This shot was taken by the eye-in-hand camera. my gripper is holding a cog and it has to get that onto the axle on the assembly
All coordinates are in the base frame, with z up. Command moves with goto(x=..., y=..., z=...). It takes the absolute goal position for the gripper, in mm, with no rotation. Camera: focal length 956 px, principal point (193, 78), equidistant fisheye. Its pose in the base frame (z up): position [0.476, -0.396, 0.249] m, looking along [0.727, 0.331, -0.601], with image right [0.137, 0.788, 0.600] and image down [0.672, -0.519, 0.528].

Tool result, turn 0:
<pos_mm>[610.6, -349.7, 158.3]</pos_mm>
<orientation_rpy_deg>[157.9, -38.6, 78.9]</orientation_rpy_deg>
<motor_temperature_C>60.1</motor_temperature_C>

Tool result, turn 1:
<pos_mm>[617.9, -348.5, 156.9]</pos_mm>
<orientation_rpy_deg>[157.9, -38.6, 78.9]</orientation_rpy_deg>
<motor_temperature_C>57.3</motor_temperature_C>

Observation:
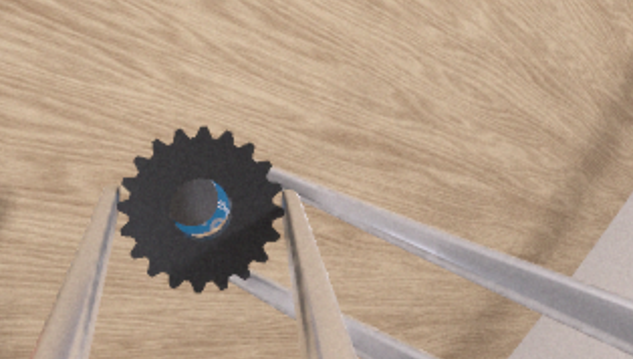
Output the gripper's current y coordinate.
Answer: -348.5 mm
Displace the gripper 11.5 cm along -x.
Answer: goto(x=502.9, y=-348.5, z=156.9)
